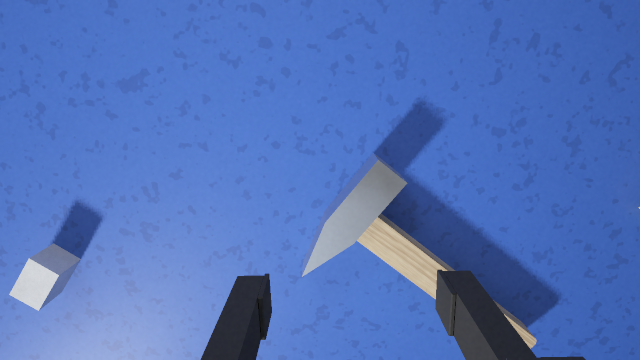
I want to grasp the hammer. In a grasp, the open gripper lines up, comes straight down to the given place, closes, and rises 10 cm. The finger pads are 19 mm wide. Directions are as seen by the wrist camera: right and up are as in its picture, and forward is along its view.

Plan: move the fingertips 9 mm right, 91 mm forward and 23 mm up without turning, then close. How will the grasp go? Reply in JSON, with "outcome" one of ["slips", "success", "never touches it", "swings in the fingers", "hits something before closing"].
{"outcome": "success"}

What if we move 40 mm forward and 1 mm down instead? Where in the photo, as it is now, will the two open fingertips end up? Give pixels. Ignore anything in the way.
[280, 273] and [413, 270]

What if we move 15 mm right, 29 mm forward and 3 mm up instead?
[308, 269] and [448, 265]

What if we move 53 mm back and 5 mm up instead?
[247, 330] and [492, 325]

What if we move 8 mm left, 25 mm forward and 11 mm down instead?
[260, 299] and [403, 296]

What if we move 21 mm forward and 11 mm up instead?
[276, 257] and [422, 254]

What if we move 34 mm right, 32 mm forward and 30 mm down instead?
[342, 331] and [481, 328]

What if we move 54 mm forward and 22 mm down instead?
[283, 301] and [407, 299]
